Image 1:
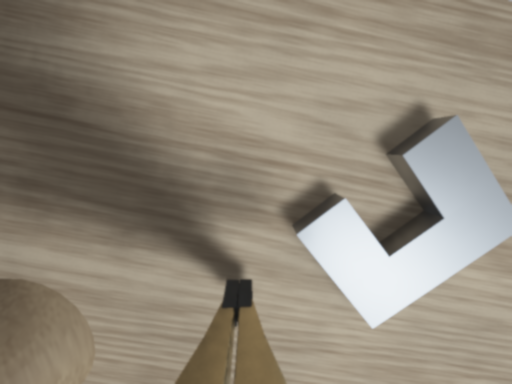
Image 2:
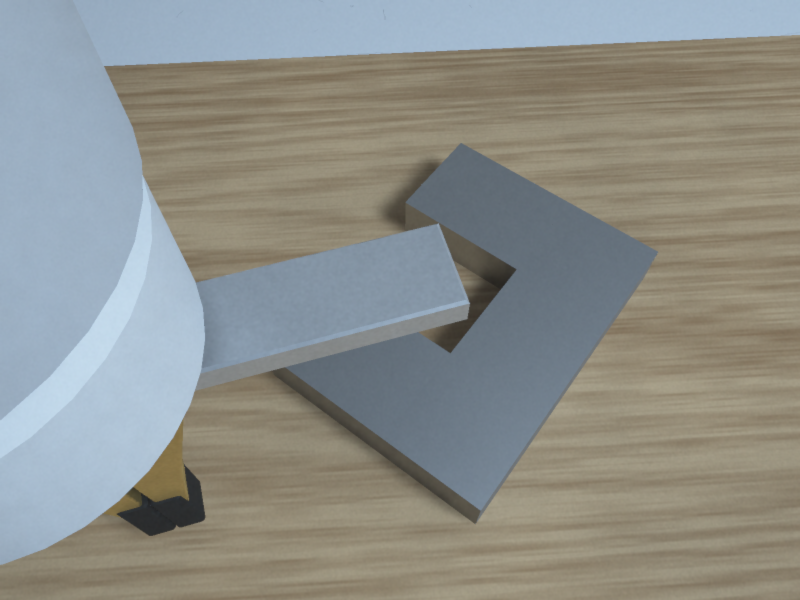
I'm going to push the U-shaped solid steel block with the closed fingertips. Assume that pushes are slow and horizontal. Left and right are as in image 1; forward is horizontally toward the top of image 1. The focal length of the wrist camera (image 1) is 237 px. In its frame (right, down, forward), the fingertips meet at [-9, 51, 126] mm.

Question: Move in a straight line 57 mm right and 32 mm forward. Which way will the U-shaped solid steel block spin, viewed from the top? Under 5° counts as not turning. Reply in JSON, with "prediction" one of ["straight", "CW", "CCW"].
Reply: {"prediction": "CW"}

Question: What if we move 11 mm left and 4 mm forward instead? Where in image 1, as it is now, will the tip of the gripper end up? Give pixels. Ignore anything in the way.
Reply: [218, 281]

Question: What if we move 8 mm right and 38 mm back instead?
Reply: [254, 348]
